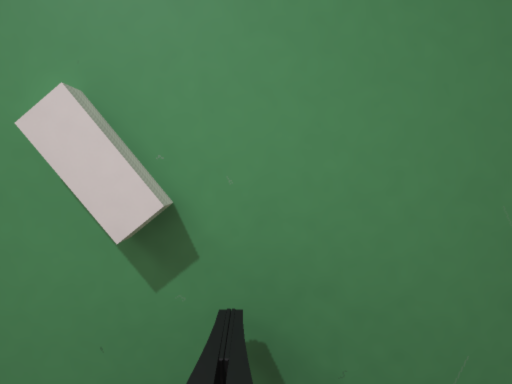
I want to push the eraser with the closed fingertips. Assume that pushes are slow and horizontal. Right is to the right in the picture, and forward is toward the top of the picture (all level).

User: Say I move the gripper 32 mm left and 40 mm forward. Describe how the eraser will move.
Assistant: It slides along with almost no turn.
